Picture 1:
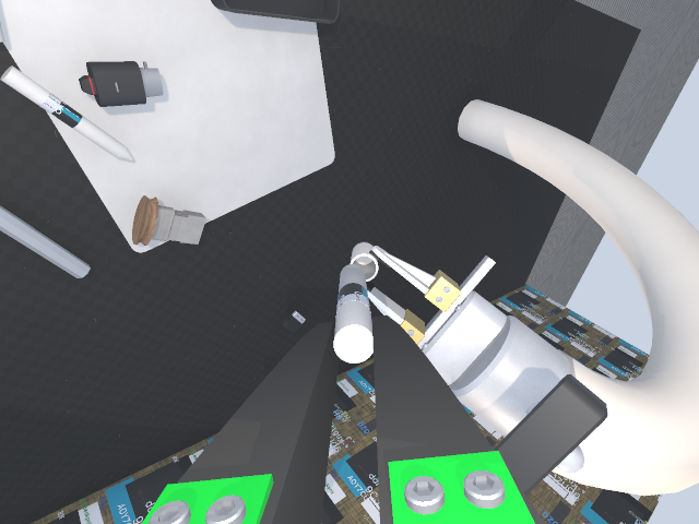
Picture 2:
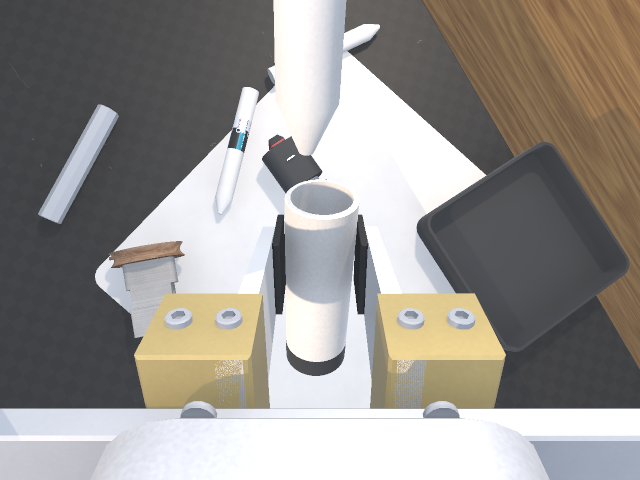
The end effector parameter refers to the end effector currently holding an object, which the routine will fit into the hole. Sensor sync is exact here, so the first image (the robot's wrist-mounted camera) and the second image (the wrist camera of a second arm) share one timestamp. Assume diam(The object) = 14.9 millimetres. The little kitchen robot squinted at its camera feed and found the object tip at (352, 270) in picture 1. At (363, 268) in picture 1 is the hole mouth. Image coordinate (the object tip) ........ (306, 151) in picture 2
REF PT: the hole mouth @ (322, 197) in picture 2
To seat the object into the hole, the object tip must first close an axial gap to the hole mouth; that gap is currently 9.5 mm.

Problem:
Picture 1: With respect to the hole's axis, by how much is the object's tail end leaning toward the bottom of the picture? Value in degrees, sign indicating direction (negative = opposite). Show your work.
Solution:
Tip at (352, 270)
50 mm back along its center line: (353, 293)
If it were straight, that would be at (349, 291)
The difference has a component of 1.9 px toward the bottom of the picture
At about 1.89 px/mm, that's 1.9 / 1.89 = 1.0 mm
Its tail end leans asin(1.0 / 50) = 1° that way, so its tip points toward the top of the picture
So: +1
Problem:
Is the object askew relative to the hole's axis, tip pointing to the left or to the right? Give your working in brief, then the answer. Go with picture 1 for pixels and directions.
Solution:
Tip at (352, 270)
50 mm back along its center line: (353, 293)
If it were straight, that would be at (349, 291)
The difference has a component of 3.4 px to the right
At about 1.96 px/mm, that's 3.4 / 1.96 = 1.7 mm
Its tail end leans asin(1.7 / 50) = 2° that way, so its tip points to the left
So: Left
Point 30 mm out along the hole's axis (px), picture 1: (363, 278)
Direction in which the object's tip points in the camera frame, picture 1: [-0.01, -0.22, 0.97]
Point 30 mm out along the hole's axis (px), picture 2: (327, 77)
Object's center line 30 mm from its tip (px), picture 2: (309, 24)
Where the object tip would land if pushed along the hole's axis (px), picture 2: (305, 185)
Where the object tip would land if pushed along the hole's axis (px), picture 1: (352, 267)
